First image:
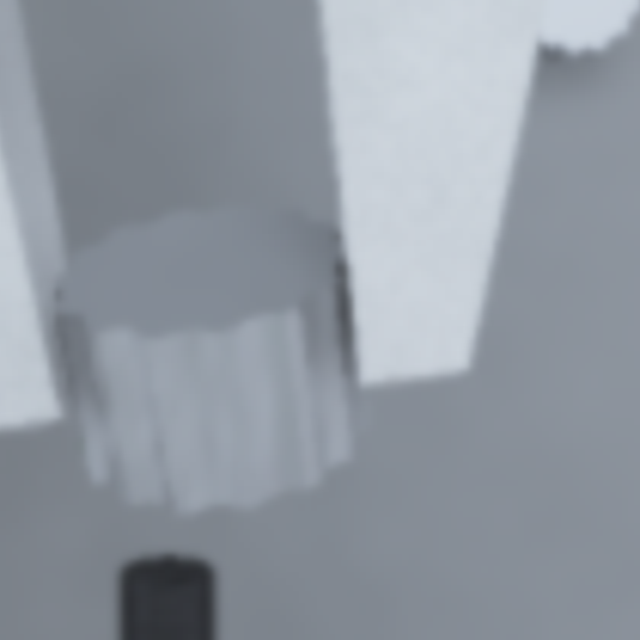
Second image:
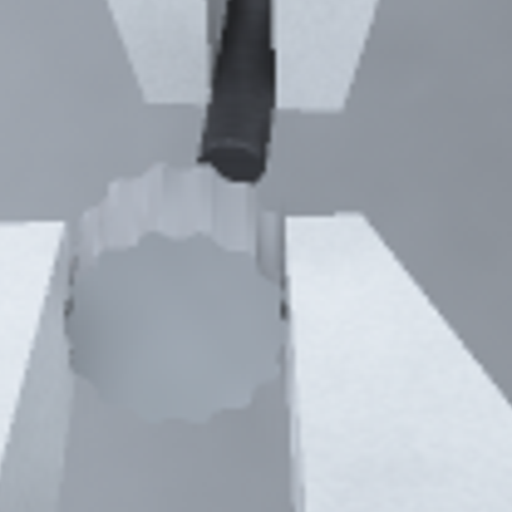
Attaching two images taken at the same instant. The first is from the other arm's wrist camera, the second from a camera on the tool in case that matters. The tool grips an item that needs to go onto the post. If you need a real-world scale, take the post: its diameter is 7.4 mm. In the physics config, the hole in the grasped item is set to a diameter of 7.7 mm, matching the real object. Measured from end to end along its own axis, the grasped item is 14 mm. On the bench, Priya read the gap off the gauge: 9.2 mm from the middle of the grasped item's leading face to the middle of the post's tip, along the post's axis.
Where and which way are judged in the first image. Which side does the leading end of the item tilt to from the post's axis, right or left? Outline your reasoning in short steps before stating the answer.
Leading end at [225, 434]
10 mm back along its center line: [207, 315]
If it were straight, that would be at [224, 302]
The difference has a component of 18.1 px left
At about 13.42 px/mm, that's 18.1 / 13.42 = 1.3 mm
Its rear end leans asin(1.3 / 10) = 7° that way, so its leading end points right
=> Right
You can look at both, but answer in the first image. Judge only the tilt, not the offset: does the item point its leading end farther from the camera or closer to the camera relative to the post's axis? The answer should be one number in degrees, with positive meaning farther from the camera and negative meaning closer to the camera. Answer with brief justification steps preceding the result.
If it were straight, the item would be seen about 79° from end-on
It's seen about 61° from end-on
Its rear end leans 79 - 61 = 18° closer to the camera, so its leading end points farther from the camera
=> 18
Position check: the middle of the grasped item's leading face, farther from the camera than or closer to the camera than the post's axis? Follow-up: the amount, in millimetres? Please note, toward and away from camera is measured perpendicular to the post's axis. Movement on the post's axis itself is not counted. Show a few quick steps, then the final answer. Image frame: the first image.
The first image: leading end at [225, 434], post at [166, 566]
The second image: leading end at [181, 256], post at [231, 166]
Let g be the gap along the axis, d the offset away from the first image's camera, and s the offset to the right in the first image
s ≈ 4.6 mm
In the first image it looks 10.0 mm out along the axis: 0.96 g + 0.27 d = 10.0
In the second image it looks 10.1 mm out along the axis: 0.72 g + 0.68 d + 0.14 s = 10.1
Solving: g = 9.3 mm, d = 4.1 mm
=> Farther, 4.1 mm
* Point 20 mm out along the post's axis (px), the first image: [162, 298]
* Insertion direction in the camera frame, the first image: [0.00, 0.96, 0.28]
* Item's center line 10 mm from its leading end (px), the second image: [177, 308]
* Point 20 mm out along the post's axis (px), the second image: [207, 312]
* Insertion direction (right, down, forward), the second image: [0.10, -0.69, 0.72]
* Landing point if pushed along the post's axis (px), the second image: [193, 193]
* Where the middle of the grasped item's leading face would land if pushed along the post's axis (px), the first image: [226, 551]
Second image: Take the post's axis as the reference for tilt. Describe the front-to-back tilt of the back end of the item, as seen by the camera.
Leaning toward the camera
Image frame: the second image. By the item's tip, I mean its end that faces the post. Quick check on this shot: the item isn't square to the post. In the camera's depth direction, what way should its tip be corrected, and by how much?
Toward the camera, 19°
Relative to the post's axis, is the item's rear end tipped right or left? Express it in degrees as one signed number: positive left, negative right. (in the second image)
-4
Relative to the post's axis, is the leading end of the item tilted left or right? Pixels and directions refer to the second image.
Left
